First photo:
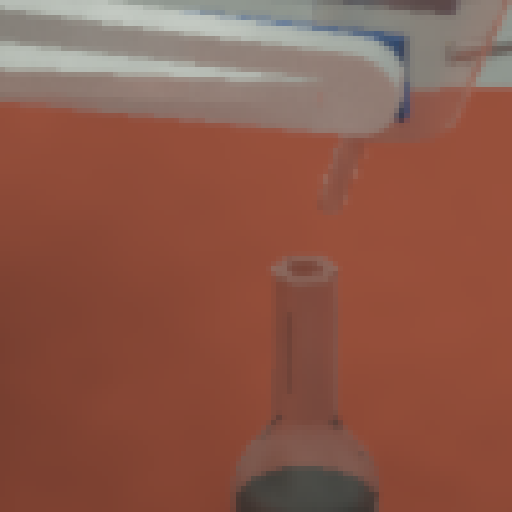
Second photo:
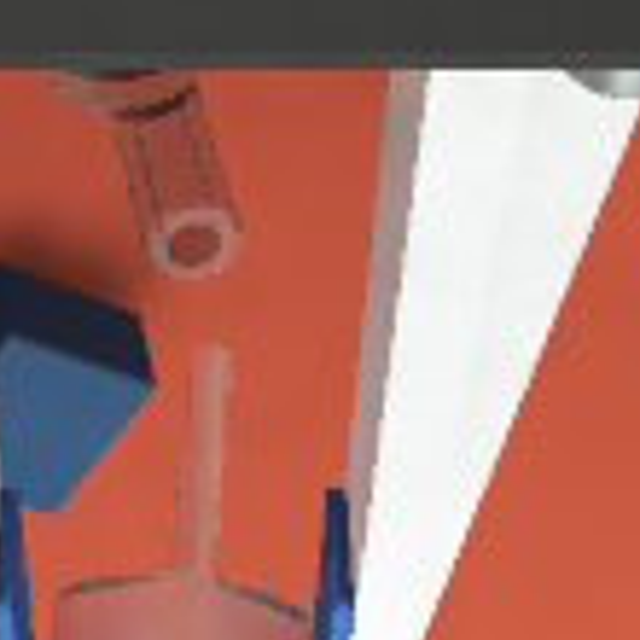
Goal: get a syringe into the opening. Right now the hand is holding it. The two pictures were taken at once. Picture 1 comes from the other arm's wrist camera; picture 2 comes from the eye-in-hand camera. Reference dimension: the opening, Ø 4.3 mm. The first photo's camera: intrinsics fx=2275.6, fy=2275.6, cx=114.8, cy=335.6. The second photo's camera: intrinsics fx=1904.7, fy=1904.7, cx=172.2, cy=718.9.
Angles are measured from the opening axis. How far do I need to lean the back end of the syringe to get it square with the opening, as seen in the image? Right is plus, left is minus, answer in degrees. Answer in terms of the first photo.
-14.9°
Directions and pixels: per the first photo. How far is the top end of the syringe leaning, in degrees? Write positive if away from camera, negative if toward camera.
-21.6°
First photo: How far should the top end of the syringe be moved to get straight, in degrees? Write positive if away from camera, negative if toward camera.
+21.6°
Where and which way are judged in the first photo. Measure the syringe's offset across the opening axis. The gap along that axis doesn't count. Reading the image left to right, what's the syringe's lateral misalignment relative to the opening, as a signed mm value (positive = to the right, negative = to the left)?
+2.9 mm
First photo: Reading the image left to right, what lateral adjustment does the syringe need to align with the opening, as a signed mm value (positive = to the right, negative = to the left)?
-2.9 mm
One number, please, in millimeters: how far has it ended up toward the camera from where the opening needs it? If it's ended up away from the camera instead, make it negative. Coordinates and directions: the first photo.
+1.1 mm
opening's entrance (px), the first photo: (304, 268)
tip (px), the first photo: (328, 206)
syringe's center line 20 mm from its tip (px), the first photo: (375, 89)
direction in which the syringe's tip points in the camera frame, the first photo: [-0.19, 0.61, 0.77]
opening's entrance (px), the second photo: (194, 245)
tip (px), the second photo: (212, 352)
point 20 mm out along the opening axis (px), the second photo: (246, 428)
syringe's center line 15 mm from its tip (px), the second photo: (193, 535)
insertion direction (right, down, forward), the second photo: [-0.18, -0.80, 0.57]
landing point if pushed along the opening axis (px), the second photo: (191, 275)
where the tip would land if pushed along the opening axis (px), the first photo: (328, 272)
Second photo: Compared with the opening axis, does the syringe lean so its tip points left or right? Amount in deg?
19.6° right
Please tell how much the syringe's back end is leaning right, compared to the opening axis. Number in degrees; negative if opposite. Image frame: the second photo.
-19.6
